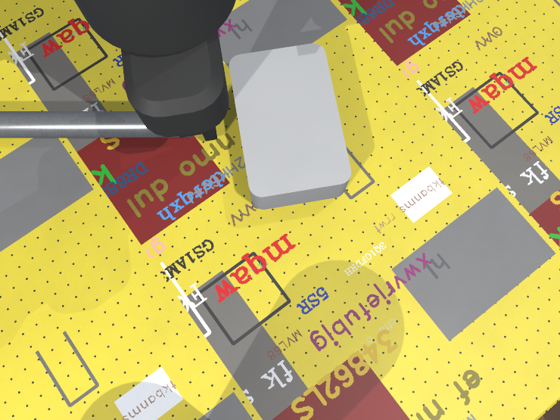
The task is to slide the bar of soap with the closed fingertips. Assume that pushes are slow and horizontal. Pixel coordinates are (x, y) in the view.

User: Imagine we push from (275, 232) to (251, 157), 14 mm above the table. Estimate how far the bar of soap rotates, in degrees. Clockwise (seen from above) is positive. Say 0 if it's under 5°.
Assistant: 19

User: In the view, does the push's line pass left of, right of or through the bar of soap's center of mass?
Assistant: Left of it

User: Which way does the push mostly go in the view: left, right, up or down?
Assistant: up
